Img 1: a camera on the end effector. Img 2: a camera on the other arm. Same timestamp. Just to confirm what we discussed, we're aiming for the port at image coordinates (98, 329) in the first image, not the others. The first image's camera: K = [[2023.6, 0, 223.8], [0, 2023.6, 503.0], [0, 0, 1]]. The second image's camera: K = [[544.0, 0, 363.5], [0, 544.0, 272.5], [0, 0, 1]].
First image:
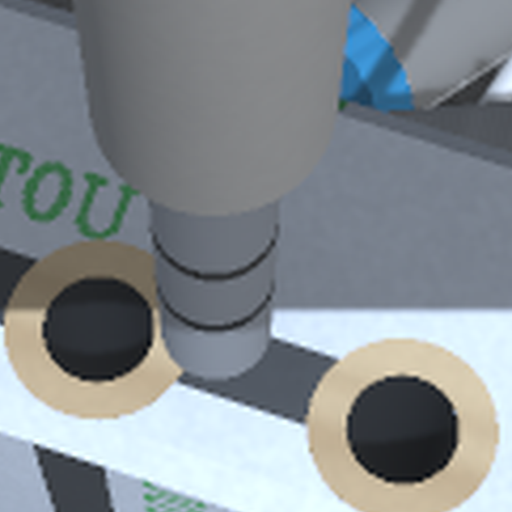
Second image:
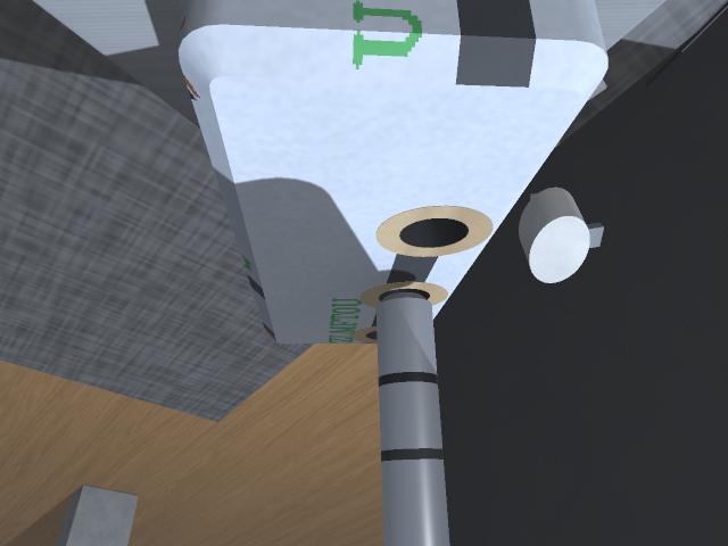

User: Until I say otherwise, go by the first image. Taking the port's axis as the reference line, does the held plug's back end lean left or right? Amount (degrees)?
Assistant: 0°
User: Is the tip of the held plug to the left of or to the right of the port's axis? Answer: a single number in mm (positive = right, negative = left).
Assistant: 6.7
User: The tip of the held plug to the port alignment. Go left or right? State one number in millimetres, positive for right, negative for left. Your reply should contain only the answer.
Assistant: -6.7
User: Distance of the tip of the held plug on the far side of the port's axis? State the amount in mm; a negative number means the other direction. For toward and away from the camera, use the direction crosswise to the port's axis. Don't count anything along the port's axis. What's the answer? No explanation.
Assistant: -1.7
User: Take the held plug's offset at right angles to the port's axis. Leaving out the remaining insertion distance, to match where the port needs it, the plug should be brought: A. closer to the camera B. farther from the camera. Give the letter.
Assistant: B
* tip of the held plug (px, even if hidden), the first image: (215, 331)
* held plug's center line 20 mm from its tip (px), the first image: (214, 192)
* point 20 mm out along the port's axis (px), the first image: (74, 193)
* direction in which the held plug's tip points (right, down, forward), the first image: [0.00, 0.25, 0.97]
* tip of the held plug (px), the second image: (403, 298)
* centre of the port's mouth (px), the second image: (404, 296)
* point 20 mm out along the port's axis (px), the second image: (413, 462)
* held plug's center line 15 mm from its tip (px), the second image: (410, 435)
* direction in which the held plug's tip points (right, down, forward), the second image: [-0.02, -0.93, 0.36]
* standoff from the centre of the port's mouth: 2.6 mm
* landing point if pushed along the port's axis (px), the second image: (402, 277)
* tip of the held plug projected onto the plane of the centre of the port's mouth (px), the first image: (216, 346)
